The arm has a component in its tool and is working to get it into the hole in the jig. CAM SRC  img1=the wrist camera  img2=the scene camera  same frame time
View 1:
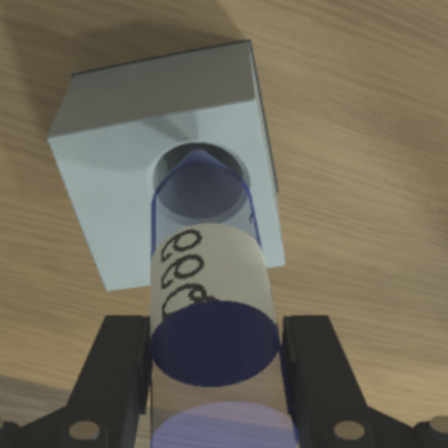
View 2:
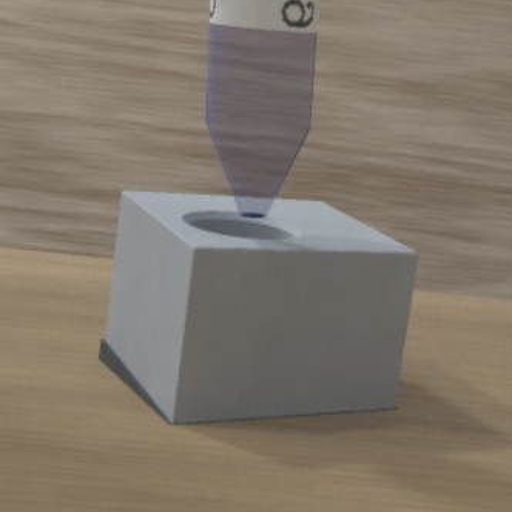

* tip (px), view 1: [197, 159]
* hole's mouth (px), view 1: [197, 185]
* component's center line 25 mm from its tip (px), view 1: [202, 209]
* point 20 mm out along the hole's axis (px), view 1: [196, 224]
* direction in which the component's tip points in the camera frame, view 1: [-0.07, -0.56, 0.83]
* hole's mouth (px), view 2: [242, 224]
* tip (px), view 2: [253, 215]
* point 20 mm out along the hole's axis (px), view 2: [252, 152]
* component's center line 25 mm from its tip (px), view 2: [258, 120]
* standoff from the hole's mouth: 6 mm
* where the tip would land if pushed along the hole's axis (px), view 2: [250, 235]
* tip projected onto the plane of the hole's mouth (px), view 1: [198, 149]

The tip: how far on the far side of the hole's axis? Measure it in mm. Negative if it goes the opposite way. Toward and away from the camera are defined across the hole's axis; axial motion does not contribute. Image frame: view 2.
-13
